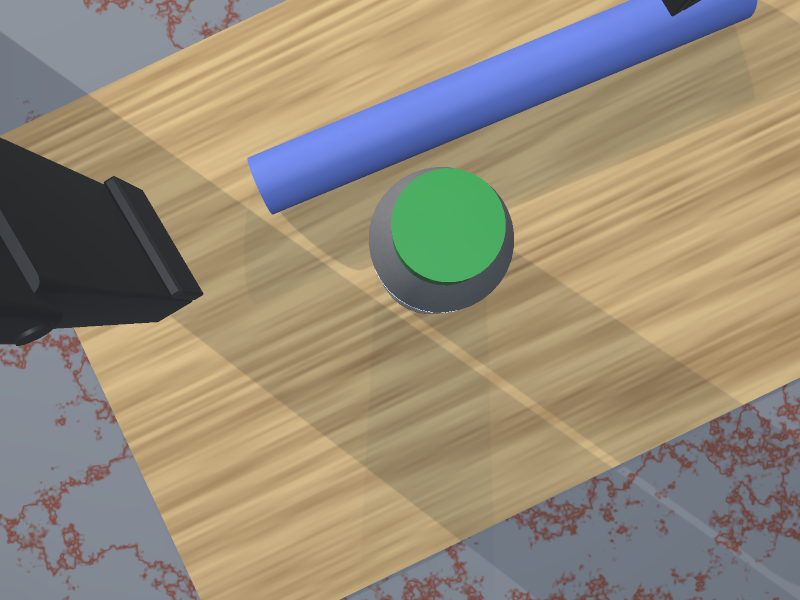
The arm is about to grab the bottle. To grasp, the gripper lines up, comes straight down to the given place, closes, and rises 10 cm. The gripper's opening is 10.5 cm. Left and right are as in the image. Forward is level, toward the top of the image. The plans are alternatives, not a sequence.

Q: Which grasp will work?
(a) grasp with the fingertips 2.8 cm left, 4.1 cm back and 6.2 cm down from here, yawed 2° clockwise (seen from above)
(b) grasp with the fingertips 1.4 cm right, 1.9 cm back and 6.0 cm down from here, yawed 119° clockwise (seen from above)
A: (b)
